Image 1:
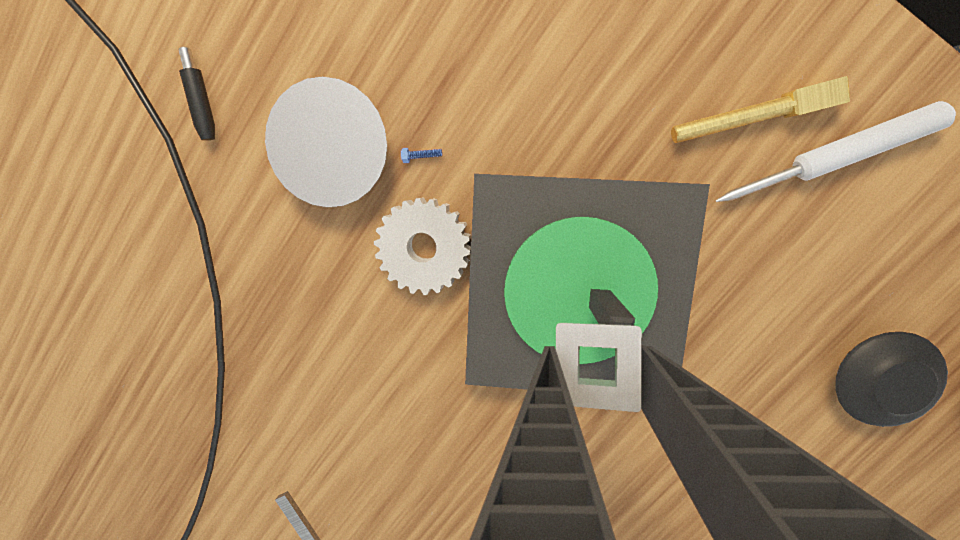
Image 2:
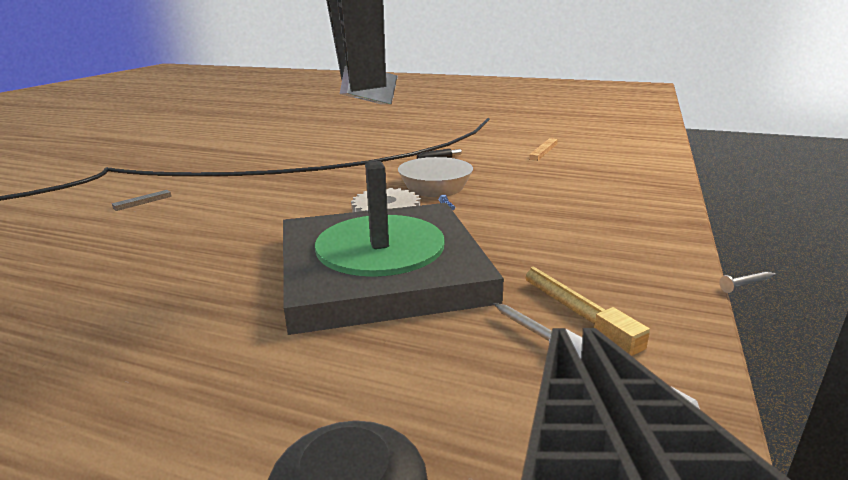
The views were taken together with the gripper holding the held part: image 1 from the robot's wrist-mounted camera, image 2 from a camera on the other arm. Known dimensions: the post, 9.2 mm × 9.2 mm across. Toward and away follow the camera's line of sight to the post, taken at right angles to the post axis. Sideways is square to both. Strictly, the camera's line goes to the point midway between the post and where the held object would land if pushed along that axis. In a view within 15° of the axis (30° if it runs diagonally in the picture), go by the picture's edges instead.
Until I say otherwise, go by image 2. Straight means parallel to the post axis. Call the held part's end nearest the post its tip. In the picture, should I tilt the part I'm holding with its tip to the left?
No

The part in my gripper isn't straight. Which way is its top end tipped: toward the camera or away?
Away from the camera.

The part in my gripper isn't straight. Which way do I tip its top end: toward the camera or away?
Toward the camera.

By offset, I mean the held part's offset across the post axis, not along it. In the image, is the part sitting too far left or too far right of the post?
Left

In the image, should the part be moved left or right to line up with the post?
Right

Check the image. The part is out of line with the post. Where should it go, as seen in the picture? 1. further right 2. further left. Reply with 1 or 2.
1

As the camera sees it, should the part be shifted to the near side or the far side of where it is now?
the near side
